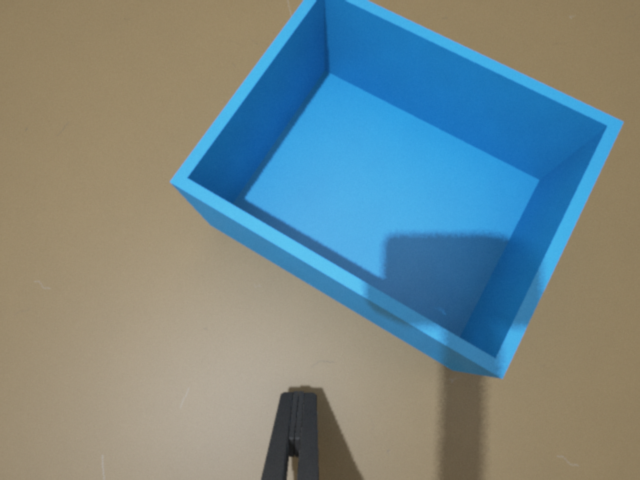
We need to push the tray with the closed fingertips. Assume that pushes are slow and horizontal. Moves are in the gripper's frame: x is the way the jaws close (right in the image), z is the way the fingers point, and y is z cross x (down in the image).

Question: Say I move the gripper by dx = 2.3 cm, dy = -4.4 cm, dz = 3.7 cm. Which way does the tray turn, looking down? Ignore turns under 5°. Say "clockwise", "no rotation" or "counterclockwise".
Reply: no rotation

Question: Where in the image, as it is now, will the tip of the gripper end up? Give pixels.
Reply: (361, 251)

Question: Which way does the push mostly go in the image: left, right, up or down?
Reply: up

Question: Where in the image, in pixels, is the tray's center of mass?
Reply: (386, 186)
